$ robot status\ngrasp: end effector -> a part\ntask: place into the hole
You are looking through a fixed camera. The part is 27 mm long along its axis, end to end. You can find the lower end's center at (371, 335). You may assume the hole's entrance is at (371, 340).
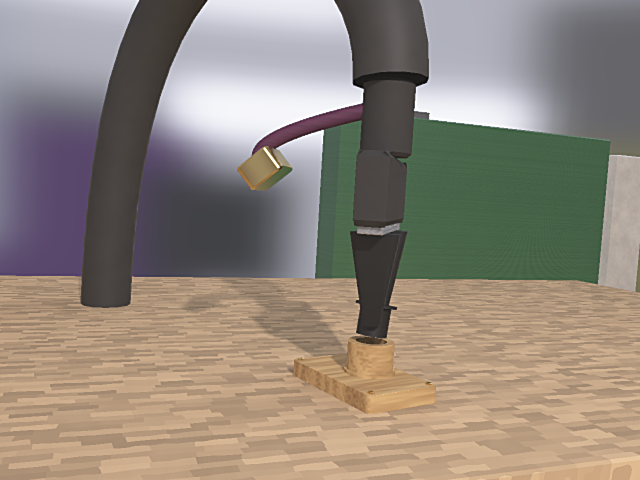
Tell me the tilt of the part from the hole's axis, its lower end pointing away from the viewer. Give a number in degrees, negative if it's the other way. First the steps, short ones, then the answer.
If it were straight, the part would be seen about 78° from end-on
It's seen about 84° from end-on
Its rear end leans 84 - 78 = 6° away from the viewer, so its lower end points toward the viewer
Answer: -6
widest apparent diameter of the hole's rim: 32 px
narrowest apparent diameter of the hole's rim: 7 px
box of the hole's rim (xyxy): [355, 337, 387, 344]
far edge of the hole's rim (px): (371, 337)
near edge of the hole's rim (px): (371, 344)
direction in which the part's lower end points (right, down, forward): [-0.17, 0.98, -0.03]
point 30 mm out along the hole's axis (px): (373, 305)
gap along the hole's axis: 5.2 mm
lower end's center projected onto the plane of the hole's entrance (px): (370, 341)
